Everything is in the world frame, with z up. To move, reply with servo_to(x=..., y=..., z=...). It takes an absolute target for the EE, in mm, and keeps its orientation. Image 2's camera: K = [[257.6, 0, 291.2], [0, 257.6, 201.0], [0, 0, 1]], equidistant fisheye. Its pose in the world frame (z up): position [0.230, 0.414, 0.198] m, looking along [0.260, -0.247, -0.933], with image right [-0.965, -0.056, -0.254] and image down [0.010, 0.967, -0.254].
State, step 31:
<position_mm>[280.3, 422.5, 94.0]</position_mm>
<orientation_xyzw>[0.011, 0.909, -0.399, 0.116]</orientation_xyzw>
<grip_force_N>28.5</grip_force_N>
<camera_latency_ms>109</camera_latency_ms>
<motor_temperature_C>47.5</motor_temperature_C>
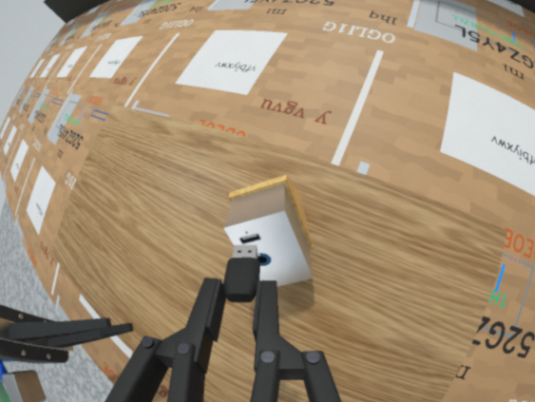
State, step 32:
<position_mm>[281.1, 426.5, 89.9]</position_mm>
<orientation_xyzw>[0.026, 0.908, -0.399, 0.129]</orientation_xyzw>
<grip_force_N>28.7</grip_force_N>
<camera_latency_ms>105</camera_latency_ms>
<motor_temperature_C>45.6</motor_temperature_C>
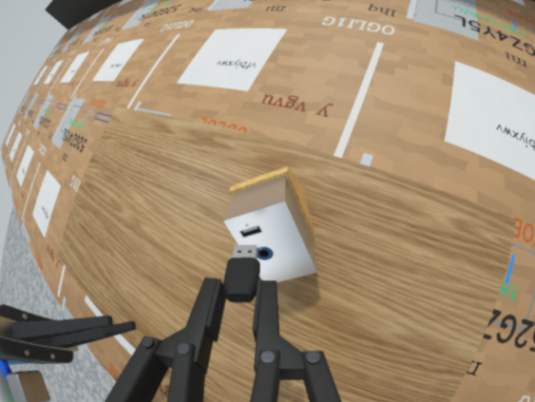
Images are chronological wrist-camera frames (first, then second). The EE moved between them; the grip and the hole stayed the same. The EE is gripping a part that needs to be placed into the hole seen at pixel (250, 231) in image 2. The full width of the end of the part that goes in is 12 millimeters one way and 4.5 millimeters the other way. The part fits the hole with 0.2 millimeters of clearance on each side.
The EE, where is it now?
[281.1, 426.5, 89.9]

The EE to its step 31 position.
servo_to(x=280.3, y=422.5, z=94.0)

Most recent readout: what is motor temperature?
45.6 C
